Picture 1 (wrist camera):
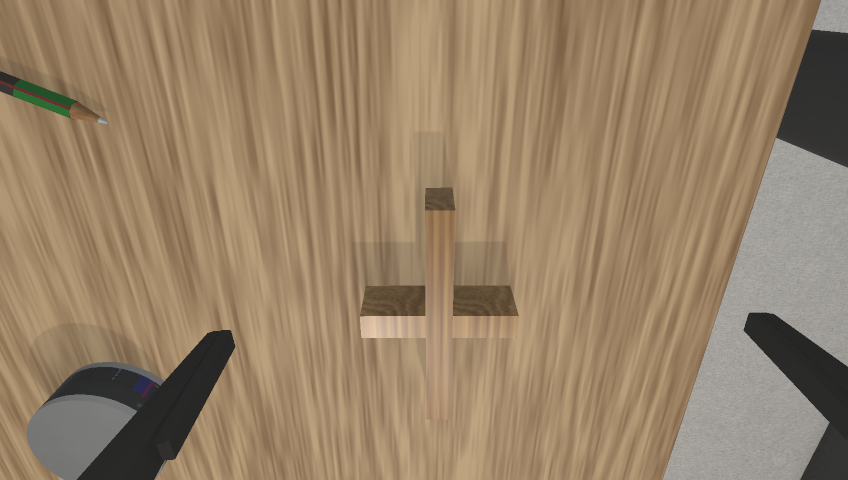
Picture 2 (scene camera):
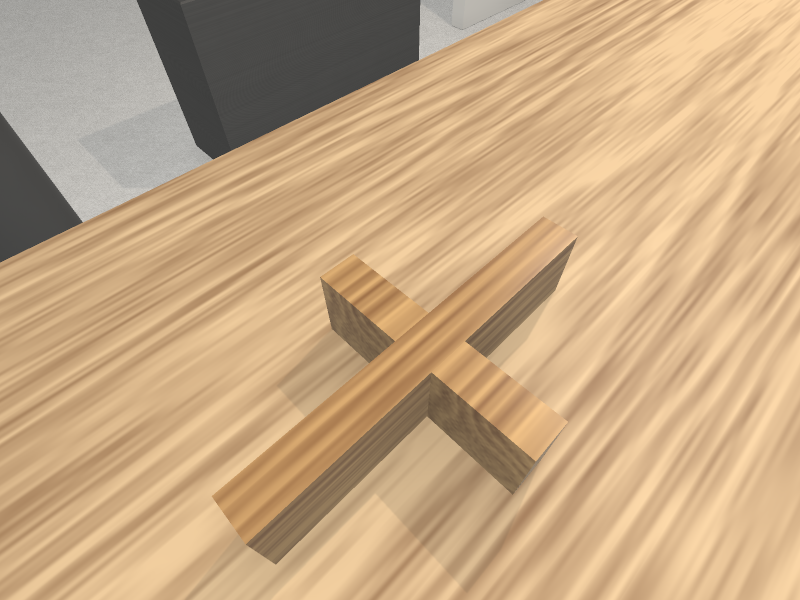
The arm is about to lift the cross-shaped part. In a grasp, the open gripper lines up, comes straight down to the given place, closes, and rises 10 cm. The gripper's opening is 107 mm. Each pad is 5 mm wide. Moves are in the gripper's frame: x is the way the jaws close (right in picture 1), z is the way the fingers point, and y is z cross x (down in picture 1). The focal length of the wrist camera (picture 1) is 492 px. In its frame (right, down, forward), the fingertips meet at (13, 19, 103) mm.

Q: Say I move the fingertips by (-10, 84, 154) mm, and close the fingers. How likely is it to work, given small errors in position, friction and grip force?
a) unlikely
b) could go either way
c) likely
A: c
